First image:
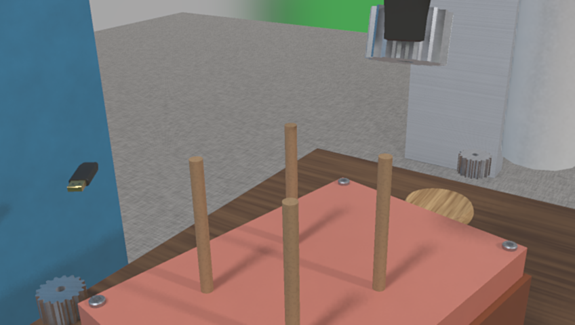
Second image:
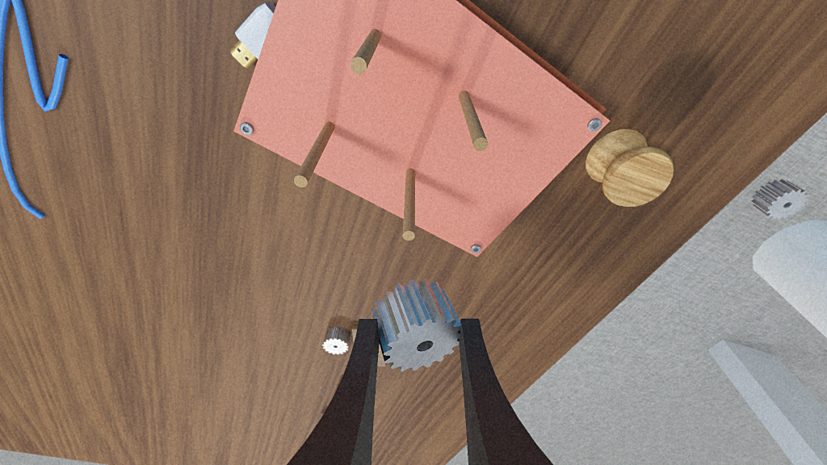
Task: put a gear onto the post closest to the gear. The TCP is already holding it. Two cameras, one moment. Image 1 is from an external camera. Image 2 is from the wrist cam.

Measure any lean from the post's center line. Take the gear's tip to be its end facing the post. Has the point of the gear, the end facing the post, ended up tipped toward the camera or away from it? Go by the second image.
Toward the camera
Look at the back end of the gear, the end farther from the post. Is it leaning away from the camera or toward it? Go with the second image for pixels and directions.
Away
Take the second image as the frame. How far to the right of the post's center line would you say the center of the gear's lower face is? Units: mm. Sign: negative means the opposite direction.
1
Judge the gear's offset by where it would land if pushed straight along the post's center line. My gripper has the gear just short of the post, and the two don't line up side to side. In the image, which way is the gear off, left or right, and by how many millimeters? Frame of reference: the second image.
Right, 1 mm
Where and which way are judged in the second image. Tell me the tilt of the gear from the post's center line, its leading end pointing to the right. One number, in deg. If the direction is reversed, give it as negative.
-18
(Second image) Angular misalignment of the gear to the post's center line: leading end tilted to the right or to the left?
Left
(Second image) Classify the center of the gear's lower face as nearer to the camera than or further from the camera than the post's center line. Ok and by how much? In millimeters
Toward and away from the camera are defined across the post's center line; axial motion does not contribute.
5 mm further
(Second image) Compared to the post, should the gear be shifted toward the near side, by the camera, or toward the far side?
Toward the near side, 5 mm.
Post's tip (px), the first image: (385, 156)
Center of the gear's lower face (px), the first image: (405, 61)
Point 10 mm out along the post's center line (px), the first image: (386, 129)
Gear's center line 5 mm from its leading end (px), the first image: (407, 46)
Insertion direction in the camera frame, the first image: [0.02, 0.91, 0.40]
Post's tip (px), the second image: (408, 235)
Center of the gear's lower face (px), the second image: (409, 306)
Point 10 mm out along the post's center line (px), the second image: (408, 251)
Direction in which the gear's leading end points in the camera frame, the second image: [-0.30, -0.61, 0.73]
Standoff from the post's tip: 34 mm
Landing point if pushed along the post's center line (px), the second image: (410, 244)
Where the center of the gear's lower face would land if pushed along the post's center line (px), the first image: (399, 156)
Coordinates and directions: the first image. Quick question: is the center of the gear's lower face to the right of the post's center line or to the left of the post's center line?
Right
